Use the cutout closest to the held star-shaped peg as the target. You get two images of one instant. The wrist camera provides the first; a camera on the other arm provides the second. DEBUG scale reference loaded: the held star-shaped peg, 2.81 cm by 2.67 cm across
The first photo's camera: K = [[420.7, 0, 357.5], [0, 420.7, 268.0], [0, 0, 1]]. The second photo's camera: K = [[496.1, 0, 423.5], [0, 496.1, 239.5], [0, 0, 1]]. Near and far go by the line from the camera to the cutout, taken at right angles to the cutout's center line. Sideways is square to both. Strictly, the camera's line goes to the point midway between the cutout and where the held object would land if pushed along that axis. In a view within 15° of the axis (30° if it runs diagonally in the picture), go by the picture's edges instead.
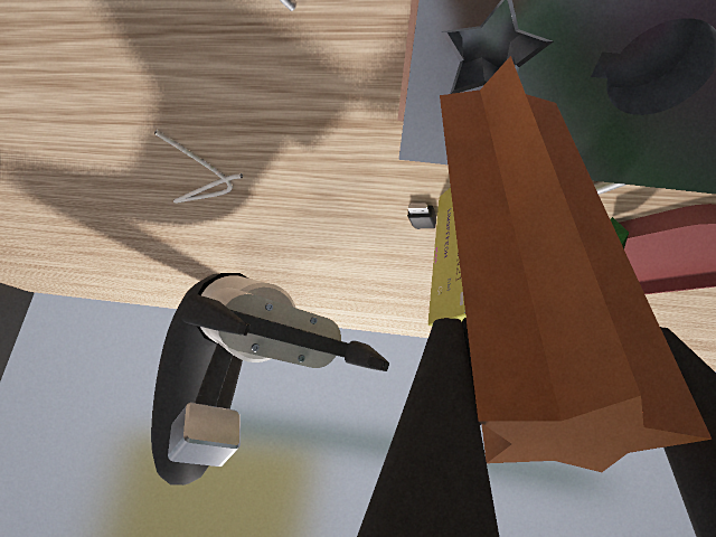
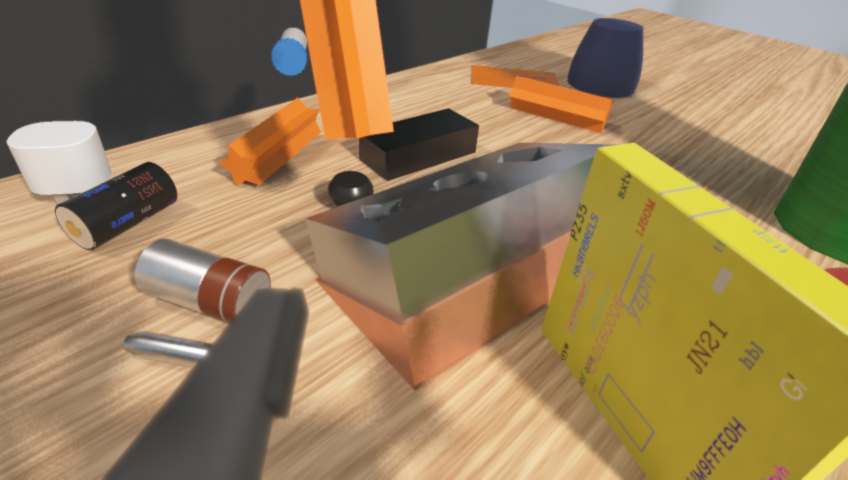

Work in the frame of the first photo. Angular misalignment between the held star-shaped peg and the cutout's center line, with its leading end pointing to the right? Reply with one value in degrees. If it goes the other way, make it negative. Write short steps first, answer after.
Leading end at [492, 116]
50 mm back along its center line: [532, 269]
If it were straight, that would be at [512, 267]
The difference has a component of 20.2 px to the right
At about 6.15 px/mm, that's 20.2 / 6.15 = 3.3 mm
Its back end leans asin(3.3 / 50) = 4° that way, so its leading end points to the left
So: -4
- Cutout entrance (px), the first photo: [492, 55]
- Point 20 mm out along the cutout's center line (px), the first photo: [497, 87]
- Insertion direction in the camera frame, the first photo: [0.13, -0.76, 0.64]
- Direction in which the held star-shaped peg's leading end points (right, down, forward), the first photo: [0.06, -0.76, 0.64]
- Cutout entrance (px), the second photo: [380, 210]
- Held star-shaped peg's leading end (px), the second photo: [360, 134]
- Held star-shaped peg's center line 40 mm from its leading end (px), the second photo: [344, 32]
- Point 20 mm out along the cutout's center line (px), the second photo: [370, 166]
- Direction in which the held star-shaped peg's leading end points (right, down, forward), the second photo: [0.12, 0.95, 0.30]
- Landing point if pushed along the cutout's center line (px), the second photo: [377, 211]
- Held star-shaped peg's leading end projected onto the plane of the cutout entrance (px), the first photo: [484, 56]
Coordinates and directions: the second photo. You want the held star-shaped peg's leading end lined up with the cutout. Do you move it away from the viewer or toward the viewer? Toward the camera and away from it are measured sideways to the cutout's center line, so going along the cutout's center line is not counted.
Away
